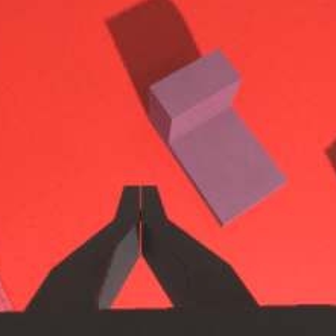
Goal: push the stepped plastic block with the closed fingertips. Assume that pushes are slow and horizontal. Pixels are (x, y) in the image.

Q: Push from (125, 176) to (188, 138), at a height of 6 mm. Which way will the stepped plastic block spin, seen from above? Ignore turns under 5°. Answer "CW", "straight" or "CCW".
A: straight

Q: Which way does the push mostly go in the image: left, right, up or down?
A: right
